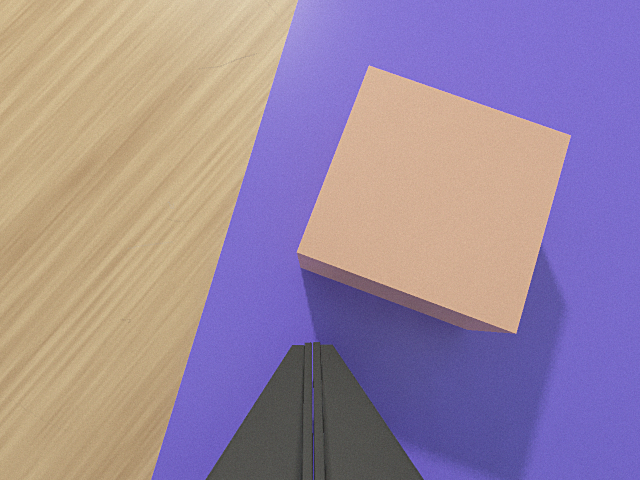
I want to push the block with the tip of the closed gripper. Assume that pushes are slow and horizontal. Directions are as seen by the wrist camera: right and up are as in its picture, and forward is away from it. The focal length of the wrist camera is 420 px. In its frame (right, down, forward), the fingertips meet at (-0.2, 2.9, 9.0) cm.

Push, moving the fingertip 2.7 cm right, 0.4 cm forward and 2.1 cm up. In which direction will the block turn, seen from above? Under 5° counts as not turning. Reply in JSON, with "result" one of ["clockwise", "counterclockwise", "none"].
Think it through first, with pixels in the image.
The push goes from (312, 375) to (435, 274).
In the image, it goes mostly right.
The center of mass is at (422, 208). Projected to the push's height, it's at (416, 213).
The push's line passes below the center of mass.
Pushing right, below the center of mass, turns it counterclockwise.
Answer: {"result": "counterclockwise"}

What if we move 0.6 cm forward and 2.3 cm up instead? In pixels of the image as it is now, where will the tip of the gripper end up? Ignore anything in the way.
(313, 264)

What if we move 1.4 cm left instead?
(245, 375)

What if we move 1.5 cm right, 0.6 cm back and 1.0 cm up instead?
(389, 336)

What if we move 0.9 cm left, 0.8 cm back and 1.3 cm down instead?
(264, 455)
